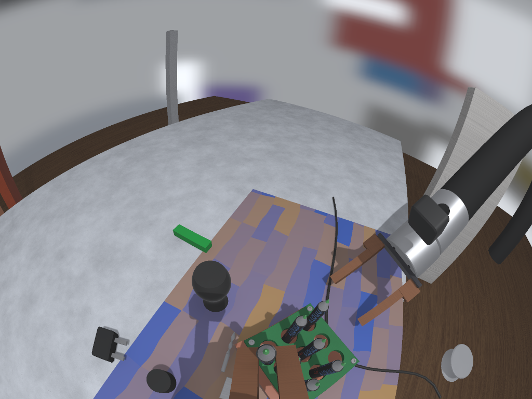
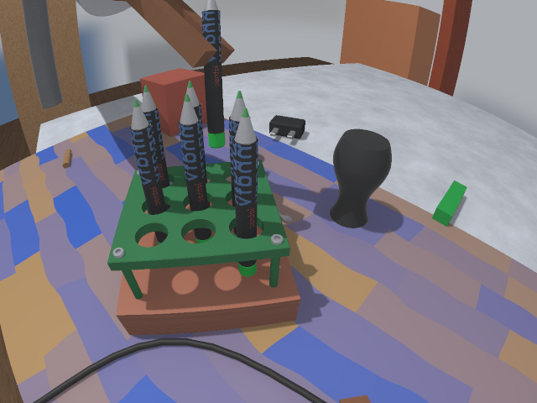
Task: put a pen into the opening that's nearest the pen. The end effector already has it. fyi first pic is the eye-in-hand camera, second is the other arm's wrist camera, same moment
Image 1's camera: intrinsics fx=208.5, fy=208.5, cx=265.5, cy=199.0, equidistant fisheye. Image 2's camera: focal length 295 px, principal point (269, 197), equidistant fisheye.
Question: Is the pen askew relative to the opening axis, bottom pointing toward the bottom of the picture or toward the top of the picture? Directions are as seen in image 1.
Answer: up
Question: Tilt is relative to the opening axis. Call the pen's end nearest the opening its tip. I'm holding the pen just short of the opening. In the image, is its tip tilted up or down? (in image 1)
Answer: Up
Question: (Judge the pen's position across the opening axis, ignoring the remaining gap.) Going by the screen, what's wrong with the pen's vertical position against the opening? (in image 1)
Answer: It's low
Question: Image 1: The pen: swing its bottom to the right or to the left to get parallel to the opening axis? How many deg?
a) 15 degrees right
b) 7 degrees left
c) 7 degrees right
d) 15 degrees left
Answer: b
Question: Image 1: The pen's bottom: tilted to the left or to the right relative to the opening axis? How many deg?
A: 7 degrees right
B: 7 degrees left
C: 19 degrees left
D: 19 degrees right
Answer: A
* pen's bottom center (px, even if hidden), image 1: (267, 360)
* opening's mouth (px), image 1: (268, 347)
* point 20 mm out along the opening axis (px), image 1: (271, 343)
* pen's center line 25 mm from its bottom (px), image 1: (267, 358)
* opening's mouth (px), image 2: (236, 174)
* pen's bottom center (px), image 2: (217, 146)
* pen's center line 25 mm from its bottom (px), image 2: (214, 108)
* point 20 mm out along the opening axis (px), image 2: (236, 146)
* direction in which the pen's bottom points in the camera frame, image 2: [0.00, 0.88, 0.48]
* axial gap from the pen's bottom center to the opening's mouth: 16.1 mm
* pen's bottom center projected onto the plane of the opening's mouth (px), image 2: (218, 167)
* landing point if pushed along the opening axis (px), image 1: (265, 362)
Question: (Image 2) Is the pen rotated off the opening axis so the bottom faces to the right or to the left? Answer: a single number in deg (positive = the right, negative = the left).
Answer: 1
